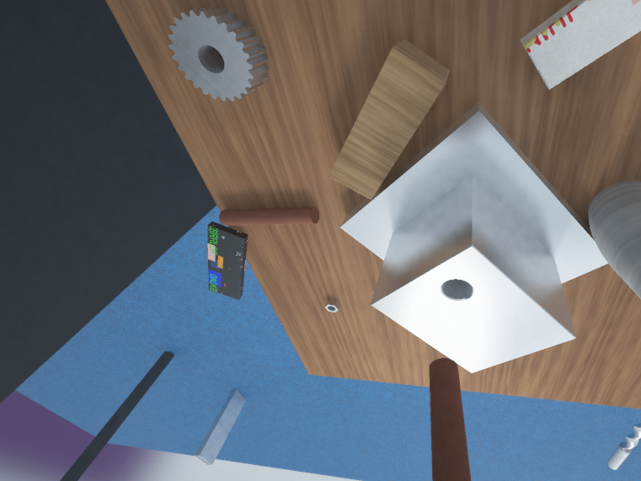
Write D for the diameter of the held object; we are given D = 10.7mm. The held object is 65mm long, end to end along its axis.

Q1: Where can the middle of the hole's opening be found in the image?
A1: (457, 290)
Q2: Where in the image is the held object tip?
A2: (443, 367)
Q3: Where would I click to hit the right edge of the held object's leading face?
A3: (457, 367)
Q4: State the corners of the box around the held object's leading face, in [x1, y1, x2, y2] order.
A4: [429, 358, 457, 376]
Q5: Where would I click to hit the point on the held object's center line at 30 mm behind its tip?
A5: (450, 463)
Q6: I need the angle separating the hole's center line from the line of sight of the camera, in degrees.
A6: 51 deg
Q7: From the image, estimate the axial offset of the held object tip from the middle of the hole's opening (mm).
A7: 30.3 mm
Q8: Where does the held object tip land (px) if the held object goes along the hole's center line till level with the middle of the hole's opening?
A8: (448, 299)
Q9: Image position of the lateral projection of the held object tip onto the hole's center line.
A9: (453, 358)
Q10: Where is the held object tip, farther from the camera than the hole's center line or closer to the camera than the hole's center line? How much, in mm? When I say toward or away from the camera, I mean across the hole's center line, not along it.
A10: Farther, 7.2 mm
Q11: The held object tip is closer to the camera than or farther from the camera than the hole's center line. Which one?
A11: Farther
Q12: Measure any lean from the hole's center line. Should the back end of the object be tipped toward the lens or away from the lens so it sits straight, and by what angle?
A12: Away from the lens, 9°
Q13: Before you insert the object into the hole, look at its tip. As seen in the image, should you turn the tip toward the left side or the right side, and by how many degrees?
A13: The right side, 8 degrees
